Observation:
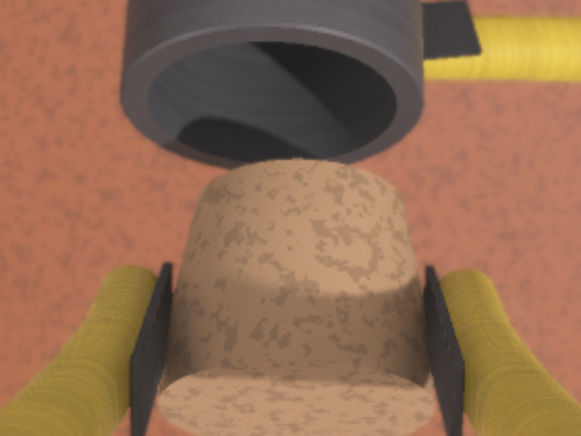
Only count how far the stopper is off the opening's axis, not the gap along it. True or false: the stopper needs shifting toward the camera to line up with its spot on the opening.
True

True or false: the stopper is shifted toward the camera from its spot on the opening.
False

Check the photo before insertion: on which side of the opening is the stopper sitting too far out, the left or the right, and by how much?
The right, 3.6 mm

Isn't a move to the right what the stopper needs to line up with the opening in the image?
No
